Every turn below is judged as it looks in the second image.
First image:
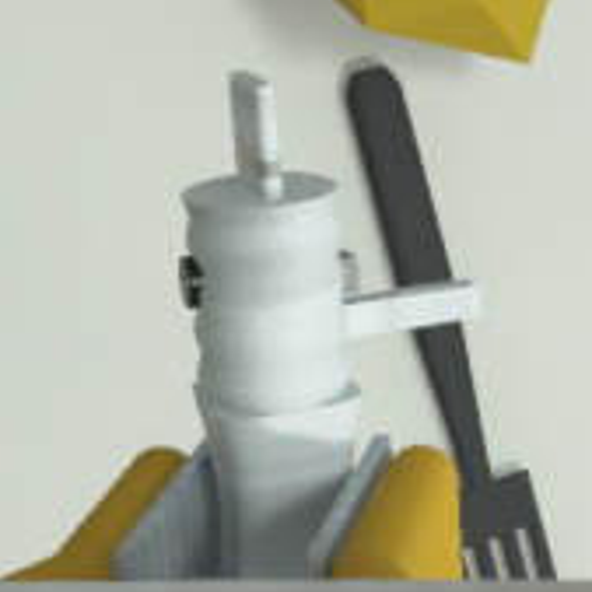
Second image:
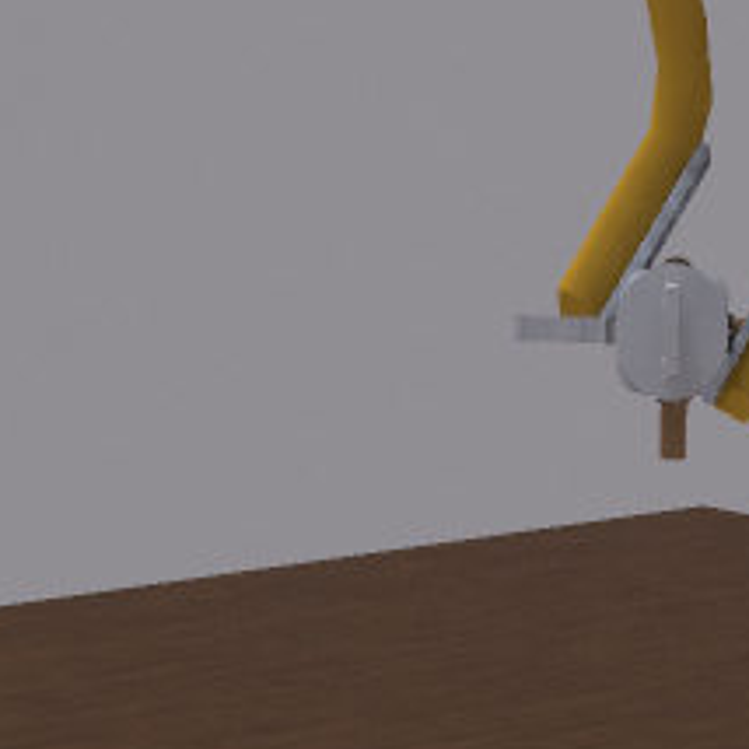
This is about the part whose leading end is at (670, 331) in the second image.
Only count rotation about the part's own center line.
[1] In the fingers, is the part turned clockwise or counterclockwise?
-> Counterclockwise
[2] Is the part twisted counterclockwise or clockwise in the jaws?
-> Counterclockwise
